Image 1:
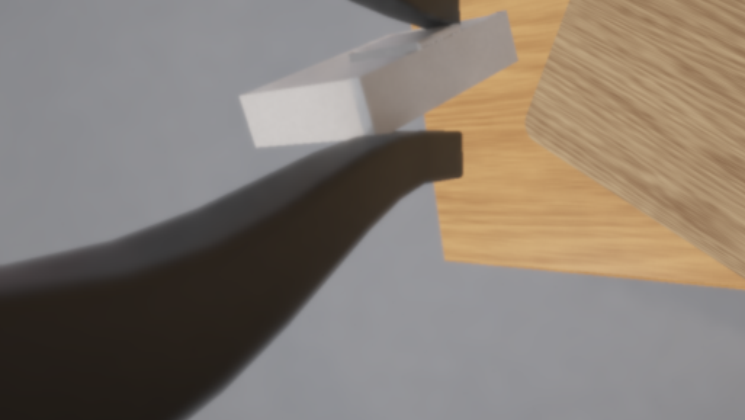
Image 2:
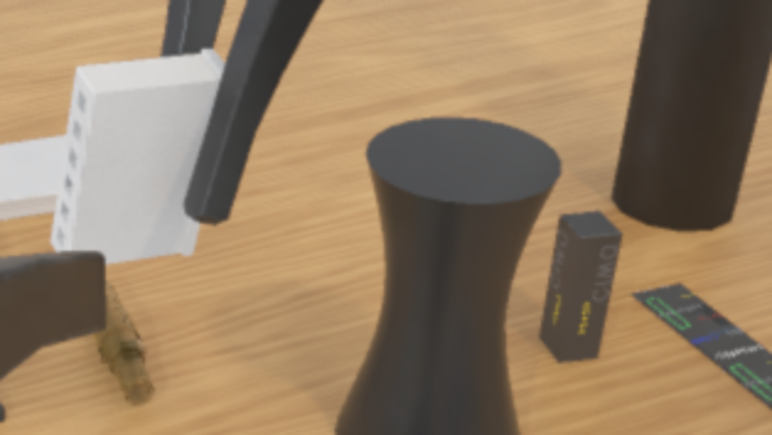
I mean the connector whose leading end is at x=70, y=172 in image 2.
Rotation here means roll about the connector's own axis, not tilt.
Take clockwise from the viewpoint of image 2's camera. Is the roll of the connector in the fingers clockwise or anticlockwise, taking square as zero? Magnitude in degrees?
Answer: Clockwise, 19°
